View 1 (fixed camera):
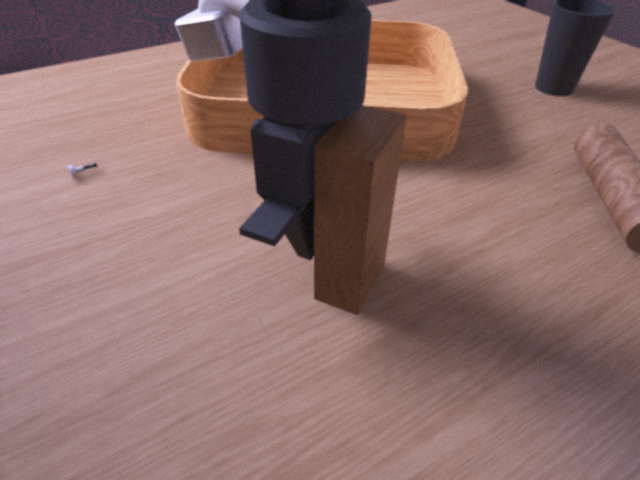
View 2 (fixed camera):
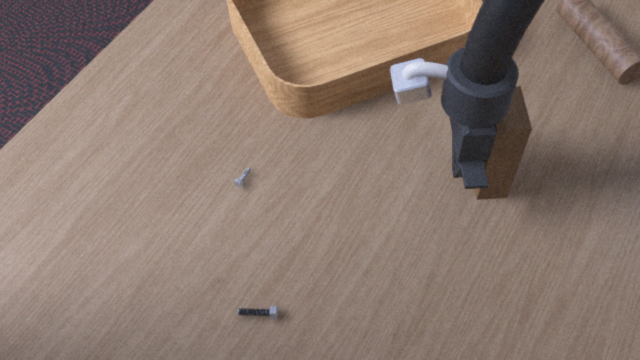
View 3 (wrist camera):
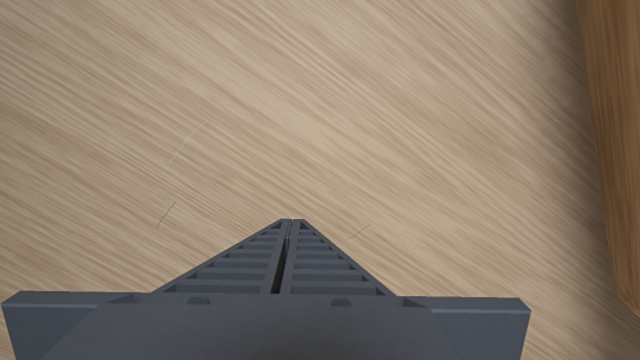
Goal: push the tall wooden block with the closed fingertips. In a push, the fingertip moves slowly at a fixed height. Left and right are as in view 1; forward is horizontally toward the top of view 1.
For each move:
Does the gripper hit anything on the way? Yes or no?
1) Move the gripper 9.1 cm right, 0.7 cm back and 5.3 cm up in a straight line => Yes
